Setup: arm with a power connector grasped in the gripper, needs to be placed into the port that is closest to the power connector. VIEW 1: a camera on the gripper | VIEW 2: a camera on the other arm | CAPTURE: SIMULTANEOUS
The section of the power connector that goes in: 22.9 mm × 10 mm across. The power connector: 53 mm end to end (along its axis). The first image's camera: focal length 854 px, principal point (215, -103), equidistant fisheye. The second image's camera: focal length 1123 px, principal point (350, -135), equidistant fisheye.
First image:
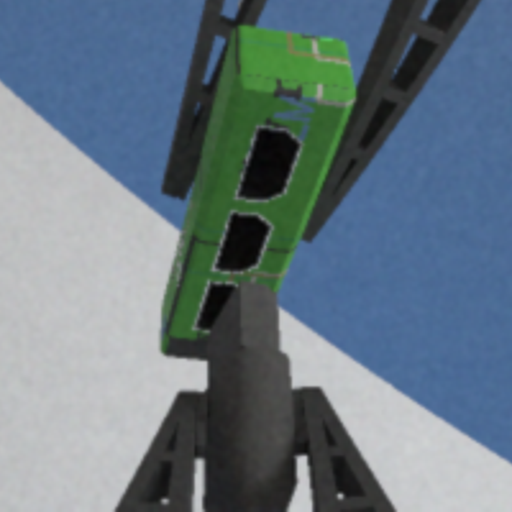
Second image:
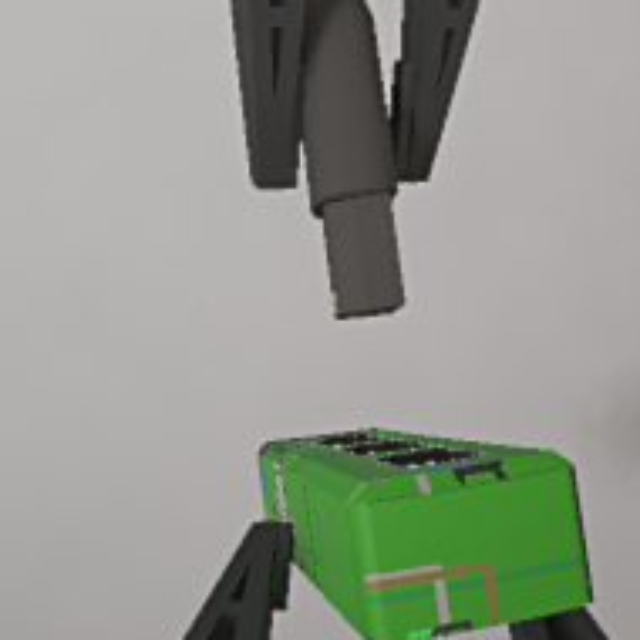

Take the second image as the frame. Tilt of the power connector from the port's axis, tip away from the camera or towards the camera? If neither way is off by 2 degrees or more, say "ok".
ok
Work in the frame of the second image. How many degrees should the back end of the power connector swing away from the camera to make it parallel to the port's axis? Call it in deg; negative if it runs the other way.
0
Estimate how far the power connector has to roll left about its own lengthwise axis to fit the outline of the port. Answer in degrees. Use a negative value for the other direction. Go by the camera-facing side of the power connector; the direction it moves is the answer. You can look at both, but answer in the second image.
-7
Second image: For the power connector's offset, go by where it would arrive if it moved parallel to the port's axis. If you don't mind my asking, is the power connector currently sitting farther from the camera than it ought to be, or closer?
closer
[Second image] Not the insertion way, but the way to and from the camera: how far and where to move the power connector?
2 mm farther from the camera
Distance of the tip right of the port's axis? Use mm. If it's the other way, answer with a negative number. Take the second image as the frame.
1
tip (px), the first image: (244, 311)
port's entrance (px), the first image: (243, 244)
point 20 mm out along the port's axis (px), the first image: (245, 309)
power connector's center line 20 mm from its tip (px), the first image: (246, 385)
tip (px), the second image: (368, 314)
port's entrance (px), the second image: (379, 447)
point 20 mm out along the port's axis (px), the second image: (363, 326)
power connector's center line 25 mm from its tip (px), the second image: (348, 163)
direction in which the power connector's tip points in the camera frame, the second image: [0.13, 0.89, -0.43]
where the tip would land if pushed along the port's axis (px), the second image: (386, 447)
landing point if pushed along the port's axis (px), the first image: (242, 239)
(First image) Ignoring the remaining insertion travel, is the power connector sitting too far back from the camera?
No.
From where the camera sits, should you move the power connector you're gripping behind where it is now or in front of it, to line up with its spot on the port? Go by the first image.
Behind
